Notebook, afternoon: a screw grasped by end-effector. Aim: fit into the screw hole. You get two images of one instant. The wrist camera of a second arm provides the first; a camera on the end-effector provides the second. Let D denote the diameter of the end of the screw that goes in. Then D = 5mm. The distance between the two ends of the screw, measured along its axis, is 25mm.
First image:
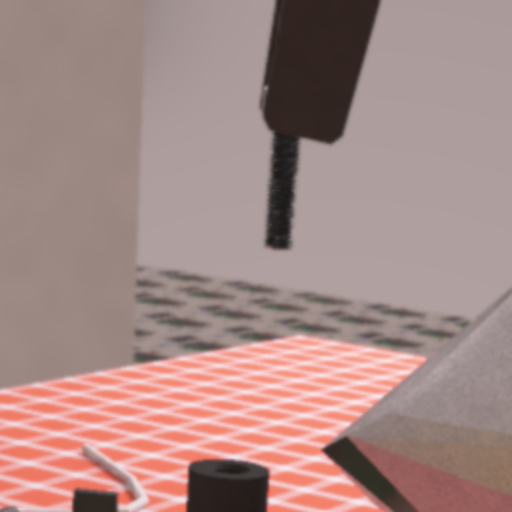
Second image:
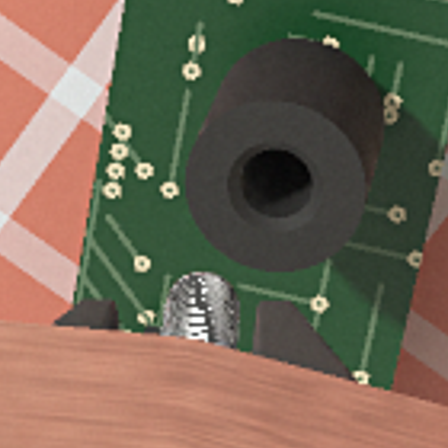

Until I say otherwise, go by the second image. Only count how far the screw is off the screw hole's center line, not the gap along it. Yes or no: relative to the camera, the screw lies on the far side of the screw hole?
No
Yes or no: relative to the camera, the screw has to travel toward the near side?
No
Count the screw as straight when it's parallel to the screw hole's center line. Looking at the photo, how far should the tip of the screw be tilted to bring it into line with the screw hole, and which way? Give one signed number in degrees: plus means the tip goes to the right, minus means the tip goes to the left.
6°
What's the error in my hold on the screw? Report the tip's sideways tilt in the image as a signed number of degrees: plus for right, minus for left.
-6°
